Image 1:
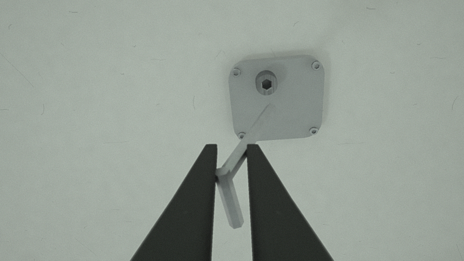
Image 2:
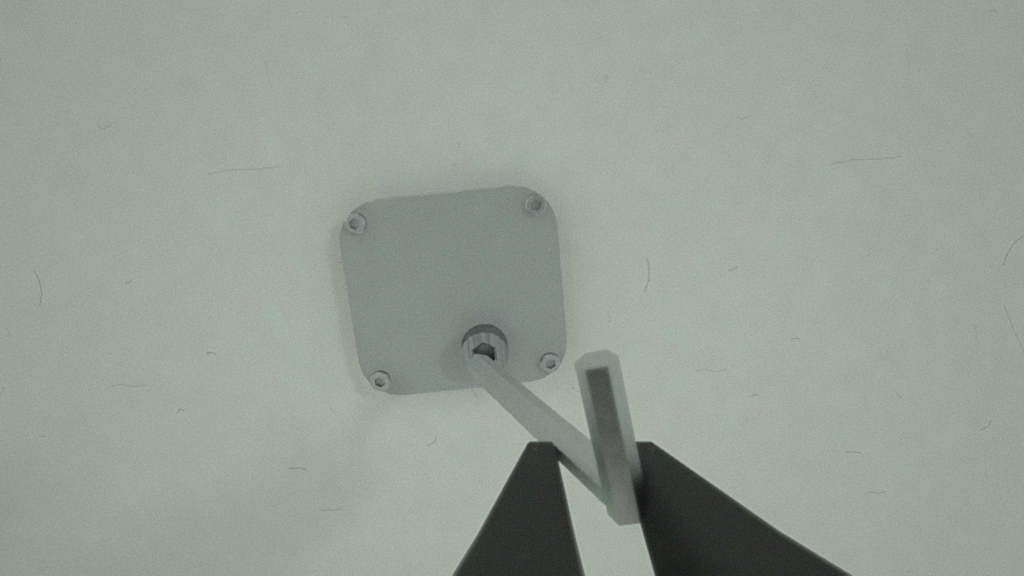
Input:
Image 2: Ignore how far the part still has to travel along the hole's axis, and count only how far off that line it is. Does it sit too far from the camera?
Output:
No.

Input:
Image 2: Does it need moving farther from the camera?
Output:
Yes.

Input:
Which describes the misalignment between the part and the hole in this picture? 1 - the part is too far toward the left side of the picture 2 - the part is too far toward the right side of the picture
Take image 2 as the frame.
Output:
1

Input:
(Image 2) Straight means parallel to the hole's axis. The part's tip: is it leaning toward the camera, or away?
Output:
away

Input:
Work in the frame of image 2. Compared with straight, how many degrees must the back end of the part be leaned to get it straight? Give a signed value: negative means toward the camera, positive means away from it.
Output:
+2°

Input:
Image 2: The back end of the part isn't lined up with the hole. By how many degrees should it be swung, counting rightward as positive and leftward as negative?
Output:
-21°

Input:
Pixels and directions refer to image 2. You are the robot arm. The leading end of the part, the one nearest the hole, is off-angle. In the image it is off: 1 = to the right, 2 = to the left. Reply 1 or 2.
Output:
2

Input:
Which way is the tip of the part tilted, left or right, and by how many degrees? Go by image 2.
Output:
Left, 21 degrees

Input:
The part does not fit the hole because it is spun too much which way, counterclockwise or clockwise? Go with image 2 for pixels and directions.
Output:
counterclockwise

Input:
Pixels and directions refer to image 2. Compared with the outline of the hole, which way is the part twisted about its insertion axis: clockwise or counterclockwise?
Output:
It's twisted counterclockwise.

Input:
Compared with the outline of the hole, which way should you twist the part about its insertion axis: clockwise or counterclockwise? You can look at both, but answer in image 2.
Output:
Twist it clockwise.
